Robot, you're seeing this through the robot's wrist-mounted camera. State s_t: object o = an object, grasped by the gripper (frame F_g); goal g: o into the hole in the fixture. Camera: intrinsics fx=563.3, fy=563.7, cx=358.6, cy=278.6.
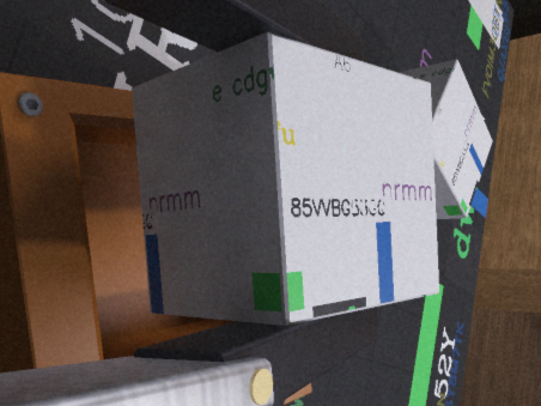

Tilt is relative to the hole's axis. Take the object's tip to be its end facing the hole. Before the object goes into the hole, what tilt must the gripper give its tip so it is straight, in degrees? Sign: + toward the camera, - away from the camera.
+4.1°

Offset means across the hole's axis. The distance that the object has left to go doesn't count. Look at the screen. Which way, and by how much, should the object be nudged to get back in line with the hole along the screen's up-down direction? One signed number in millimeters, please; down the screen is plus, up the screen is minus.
+8.0 mm

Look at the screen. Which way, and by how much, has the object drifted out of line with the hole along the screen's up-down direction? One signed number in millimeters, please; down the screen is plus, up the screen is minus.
-8.0 mm

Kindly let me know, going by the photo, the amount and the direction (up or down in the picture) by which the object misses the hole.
Up, 8.0 mm

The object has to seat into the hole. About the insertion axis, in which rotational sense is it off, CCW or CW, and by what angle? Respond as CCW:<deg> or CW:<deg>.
CW:2.6

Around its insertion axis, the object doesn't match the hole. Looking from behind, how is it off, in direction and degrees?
Clockwise by 2.6°
